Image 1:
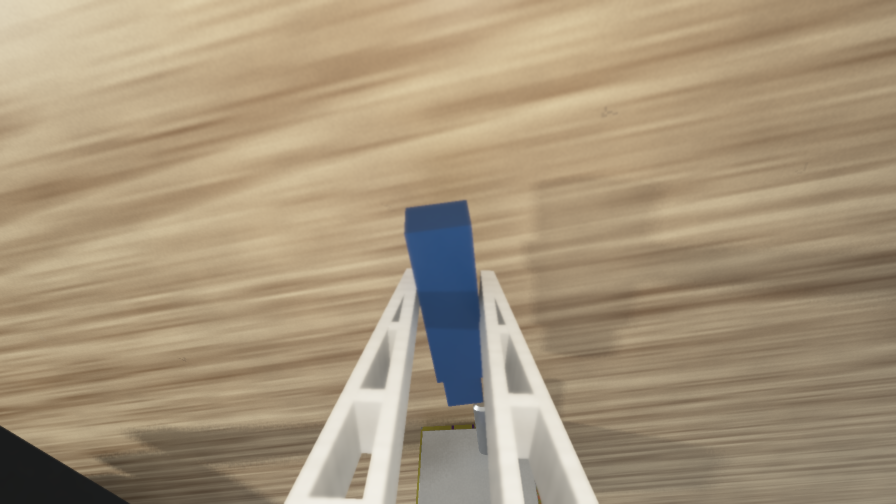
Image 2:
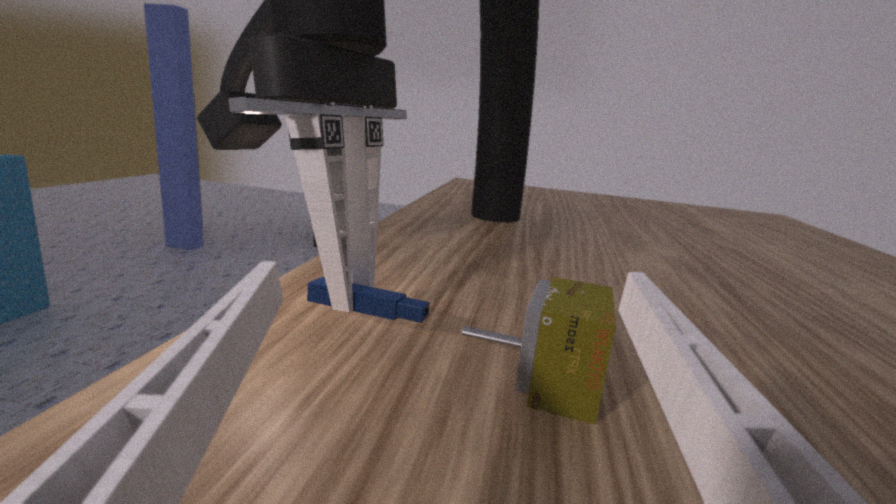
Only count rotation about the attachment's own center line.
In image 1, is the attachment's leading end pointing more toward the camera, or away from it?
away
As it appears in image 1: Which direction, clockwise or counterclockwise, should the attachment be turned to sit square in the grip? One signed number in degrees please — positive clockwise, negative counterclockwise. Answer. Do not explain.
4.7
